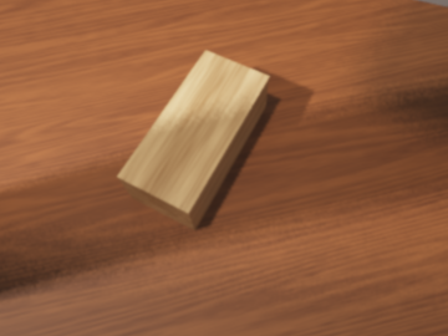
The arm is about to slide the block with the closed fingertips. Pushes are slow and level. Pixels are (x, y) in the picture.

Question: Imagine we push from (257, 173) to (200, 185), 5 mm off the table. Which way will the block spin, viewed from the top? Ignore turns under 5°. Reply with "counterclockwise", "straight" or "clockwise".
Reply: clockwise
